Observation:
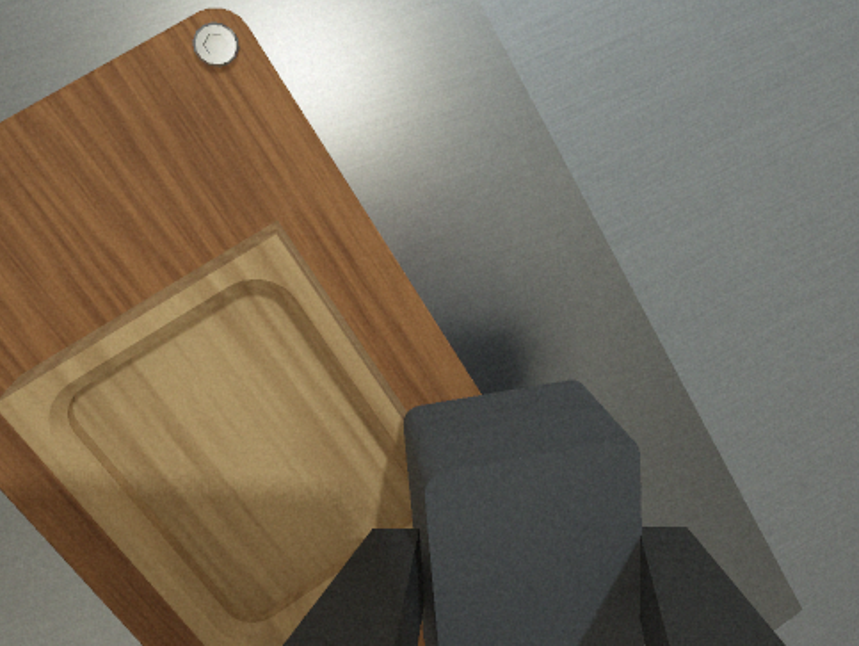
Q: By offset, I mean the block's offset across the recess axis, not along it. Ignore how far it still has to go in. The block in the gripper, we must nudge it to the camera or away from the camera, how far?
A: To the camera, 19 mm.

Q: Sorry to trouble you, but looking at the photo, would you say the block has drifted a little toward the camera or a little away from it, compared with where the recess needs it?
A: away

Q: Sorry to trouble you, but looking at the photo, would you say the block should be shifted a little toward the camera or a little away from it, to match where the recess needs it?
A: toward

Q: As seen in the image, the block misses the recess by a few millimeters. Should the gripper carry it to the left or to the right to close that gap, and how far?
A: To the left, 37 mm

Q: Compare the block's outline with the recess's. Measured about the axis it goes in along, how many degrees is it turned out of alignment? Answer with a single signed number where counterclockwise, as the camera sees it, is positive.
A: -25.9 degrees
